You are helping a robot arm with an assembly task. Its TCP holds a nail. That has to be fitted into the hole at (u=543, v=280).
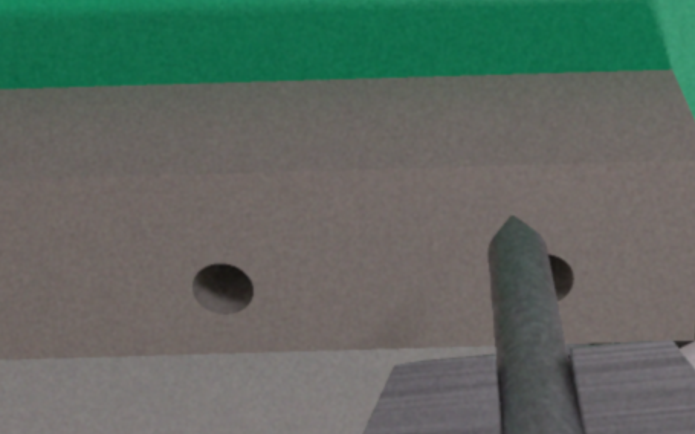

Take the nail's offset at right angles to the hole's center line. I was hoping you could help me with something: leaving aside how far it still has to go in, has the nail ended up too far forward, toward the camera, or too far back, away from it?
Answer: forward

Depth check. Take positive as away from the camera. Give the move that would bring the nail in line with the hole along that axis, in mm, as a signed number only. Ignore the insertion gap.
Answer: +12.8

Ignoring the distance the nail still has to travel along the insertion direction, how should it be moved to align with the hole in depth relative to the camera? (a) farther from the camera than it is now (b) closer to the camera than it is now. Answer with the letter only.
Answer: a

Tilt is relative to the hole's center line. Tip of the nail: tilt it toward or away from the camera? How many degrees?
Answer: Toward, 8.3°

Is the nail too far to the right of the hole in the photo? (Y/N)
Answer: N

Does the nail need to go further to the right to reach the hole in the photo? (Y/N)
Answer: Y

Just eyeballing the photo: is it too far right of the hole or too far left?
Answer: It's too far left.
